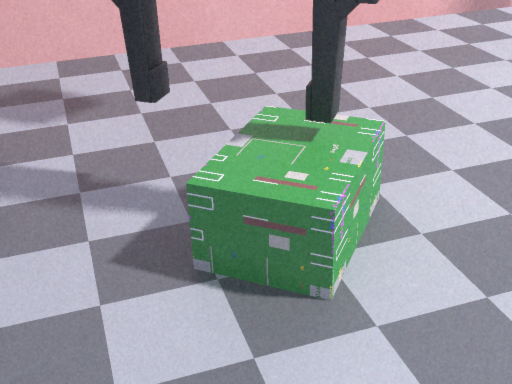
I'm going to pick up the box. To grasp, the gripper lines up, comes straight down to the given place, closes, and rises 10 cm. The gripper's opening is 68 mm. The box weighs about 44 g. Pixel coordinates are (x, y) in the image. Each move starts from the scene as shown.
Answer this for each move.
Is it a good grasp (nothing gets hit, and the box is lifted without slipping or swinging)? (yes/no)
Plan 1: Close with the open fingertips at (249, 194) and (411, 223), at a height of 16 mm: no
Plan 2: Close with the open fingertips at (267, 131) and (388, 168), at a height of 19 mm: no
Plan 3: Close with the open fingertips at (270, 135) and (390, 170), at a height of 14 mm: no
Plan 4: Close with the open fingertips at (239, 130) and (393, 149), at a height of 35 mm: yes
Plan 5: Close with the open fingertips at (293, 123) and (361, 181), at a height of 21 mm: no
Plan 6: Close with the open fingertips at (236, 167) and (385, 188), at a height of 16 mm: yes
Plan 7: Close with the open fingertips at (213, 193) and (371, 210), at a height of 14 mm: yes
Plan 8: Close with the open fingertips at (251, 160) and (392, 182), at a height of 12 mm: yes
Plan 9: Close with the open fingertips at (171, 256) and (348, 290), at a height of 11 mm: no
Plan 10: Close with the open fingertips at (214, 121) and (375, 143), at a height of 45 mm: no
